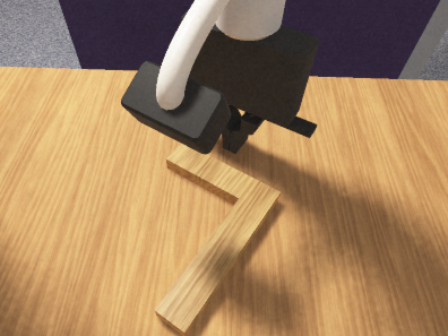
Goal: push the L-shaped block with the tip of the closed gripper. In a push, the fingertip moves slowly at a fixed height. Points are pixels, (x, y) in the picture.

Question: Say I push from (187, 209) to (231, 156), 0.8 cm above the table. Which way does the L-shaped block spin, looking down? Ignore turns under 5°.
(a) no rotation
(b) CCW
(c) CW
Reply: c
